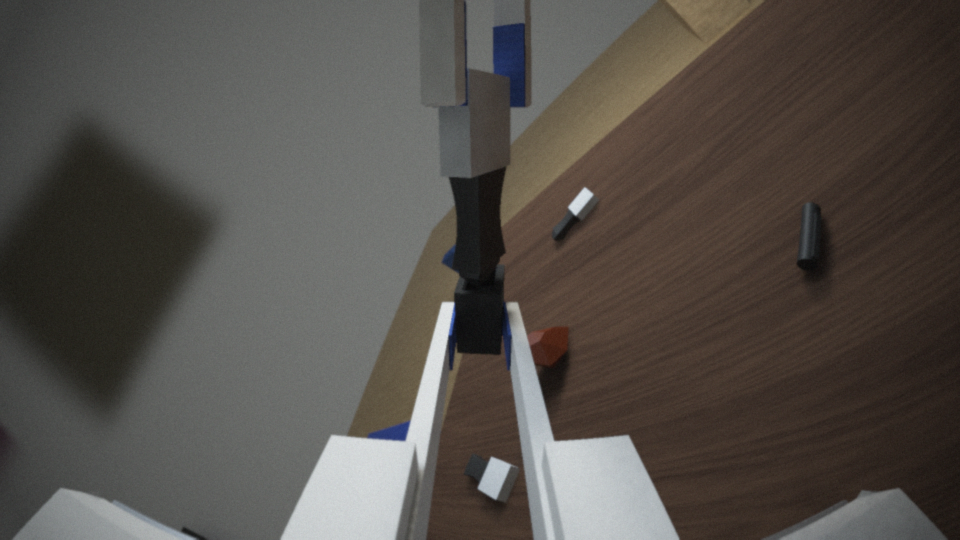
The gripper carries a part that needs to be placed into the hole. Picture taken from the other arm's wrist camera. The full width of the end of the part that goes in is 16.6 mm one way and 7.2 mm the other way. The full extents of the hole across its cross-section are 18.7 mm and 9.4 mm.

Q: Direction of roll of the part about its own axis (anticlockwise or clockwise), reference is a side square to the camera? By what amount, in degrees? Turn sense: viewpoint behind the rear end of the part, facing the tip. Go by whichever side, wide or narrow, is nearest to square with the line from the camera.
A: 26.0° clockwise
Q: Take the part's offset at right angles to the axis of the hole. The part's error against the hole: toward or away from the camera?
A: Toward
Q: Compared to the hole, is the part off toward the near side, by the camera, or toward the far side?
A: Toward the near side, 3 mm.
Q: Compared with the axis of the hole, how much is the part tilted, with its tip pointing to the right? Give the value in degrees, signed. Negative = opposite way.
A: 0.0
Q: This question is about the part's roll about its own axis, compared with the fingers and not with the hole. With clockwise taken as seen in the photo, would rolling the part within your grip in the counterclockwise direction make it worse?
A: Yes
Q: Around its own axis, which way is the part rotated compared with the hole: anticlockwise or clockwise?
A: Clockwise
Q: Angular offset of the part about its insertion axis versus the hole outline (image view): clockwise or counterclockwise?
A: clockwise
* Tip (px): (480, 280)
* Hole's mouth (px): (481, 277)
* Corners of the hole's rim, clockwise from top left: (470, 266), (496, 267), (492, 290), (464, 289)
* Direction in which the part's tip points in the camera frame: [0.01, 0.92, 0.40]
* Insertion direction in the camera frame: [0.01, 0.92, 0.40]
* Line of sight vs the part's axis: 65.0°
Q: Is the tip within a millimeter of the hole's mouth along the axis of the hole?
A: Yes
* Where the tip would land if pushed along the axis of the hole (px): (480, 281)
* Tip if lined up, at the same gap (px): (481, 277)
